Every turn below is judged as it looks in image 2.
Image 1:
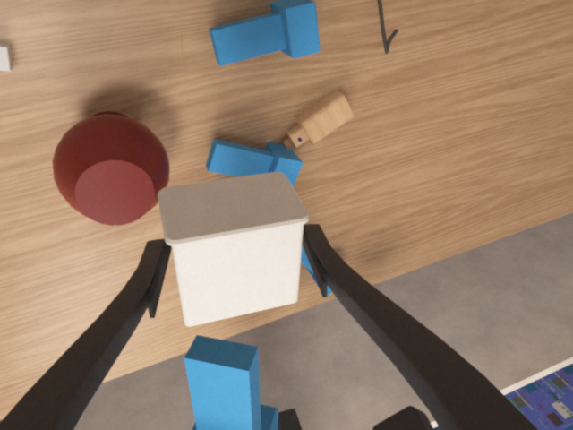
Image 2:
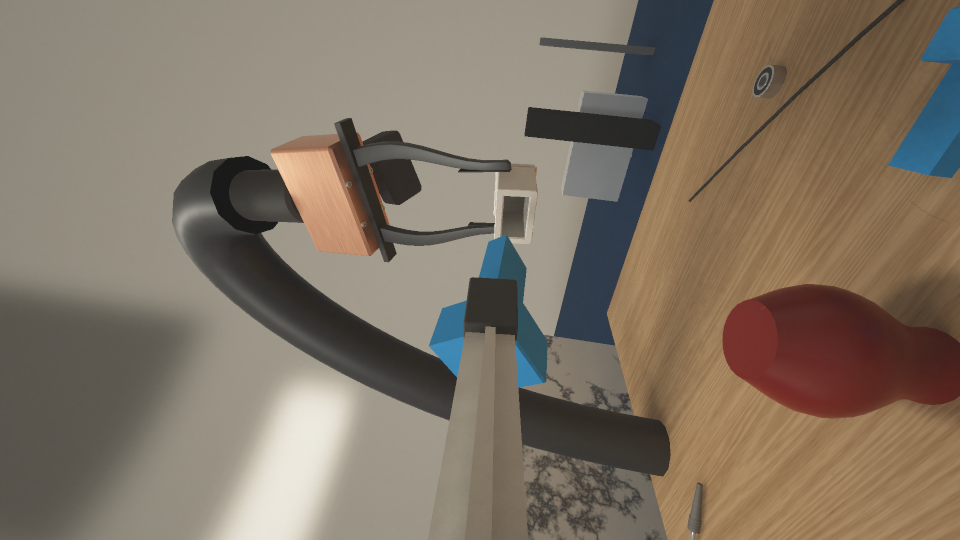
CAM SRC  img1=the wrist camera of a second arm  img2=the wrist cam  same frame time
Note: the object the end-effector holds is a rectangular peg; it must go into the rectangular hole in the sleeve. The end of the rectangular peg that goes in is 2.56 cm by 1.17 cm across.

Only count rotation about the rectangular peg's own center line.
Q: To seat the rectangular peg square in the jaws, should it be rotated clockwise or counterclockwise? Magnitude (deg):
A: Clockwise, 31.4°

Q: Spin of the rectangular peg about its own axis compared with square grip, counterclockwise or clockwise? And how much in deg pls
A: Counterclockwise, 31.4°
